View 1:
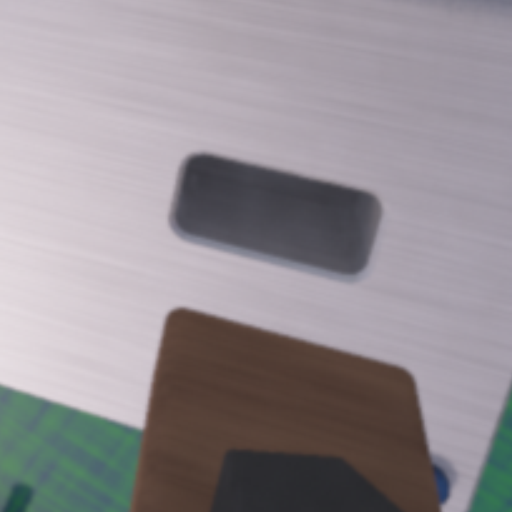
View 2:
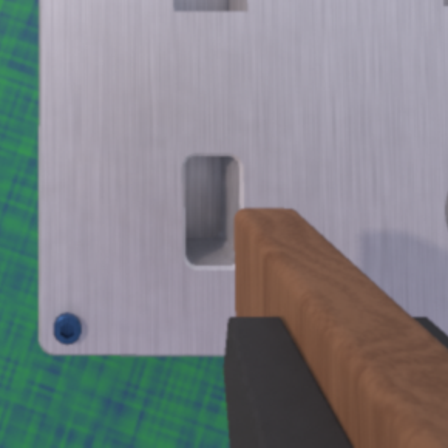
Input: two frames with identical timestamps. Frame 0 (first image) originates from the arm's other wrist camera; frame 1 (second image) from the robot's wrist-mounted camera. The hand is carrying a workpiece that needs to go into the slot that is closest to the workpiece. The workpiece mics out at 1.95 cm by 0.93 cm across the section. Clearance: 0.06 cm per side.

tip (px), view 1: (277, 379)
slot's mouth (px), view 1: (274, 216)
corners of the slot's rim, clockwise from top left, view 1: (188, 152), (388, 198), (363, 282), (170, 232)
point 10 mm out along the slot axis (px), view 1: (274, 259)
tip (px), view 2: (267, 277)
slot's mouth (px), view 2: (213, 211)
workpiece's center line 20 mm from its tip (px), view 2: (317, 348)
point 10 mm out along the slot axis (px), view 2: (224, 227)
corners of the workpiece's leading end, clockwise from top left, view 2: (233, 207), (299, 207), (301, 348), (235, 347)
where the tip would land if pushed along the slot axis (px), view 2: (218, 212)
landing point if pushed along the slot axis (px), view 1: (278, 209)
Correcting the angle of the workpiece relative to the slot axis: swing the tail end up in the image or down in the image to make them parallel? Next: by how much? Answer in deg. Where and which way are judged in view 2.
1° up
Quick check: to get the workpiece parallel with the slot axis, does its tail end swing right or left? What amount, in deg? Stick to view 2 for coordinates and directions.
1° right
